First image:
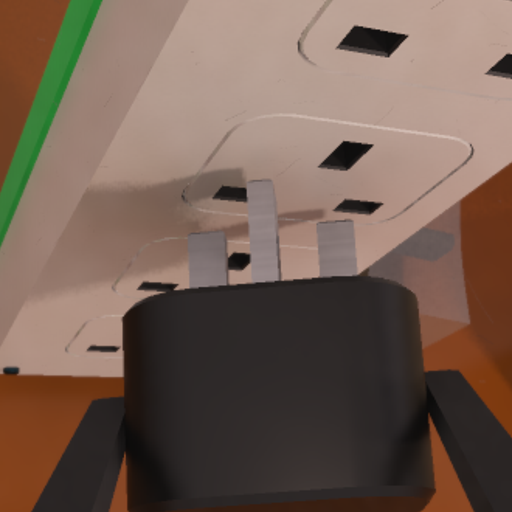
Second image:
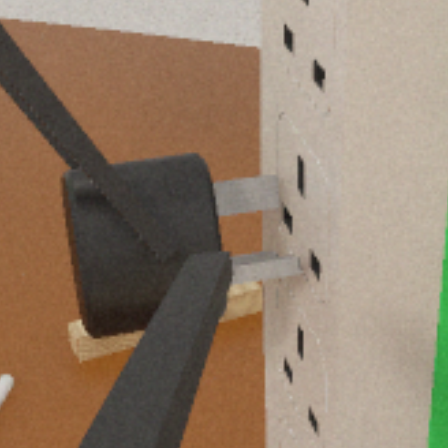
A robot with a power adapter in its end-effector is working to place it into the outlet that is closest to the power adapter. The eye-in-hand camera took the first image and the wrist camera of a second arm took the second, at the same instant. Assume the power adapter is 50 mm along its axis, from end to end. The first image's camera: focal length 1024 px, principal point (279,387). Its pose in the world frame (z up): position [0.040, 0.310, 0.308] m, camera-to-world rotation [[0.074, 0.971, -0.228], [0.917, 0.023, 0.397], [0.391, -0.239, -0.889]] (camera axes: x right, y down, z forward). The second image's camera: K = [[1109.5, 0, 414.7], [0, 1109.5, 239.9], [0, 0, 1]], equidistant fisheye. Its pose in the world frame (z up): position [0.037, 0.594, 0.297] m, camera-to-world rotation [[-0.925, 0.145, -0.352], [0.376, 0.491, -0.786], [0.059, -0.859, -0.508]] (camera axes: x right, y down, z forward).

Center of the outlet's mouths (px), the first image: (324,177)
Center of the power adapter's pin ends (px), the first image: (265,207)
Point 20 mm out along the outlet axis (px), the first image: (335,296)
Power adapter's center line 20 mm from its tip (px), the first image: (273,326)
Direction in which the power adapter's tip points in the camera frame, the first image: [-0.06, -0.97, 0.22]
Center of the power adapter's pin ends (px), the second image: (281,221)
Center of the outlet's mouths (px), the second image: (301,206)
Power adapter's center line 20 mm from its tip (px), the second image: (199,234)
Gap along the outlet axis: 2.7 mm
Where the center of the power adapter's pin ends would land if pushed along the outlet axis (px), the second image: (292,220)
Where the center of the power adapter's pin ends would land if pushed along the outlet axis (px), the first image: (264,192)
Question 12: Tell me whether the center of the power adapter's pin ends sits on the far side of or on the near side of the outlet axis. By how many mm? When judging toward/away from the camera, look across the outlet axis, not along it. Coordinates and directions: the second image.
10.0 mm to the far side
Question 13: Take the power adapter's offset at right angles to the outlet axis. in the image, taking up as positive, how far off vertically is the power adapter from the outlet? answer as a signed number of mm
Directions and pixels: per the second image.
-3.0 mm
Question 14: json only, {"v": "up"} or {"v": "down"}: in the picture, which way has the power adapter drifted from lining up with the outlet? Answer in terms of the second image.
{"v": "down"}
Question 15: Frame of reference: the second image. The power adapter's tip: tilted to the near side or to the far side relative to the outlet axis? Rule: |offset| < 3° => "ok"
ok
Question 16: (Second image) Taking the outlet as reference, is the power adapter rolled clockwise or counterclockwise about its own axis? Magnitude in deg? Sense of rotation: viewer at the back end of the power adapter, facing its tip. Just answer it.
27° counterclockwise
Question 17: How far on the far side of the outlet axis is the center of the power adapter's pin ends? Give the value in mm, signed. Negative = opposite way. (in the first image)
3.8
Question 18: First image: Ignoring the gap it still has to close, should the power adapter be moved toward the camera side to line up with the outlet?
Yes
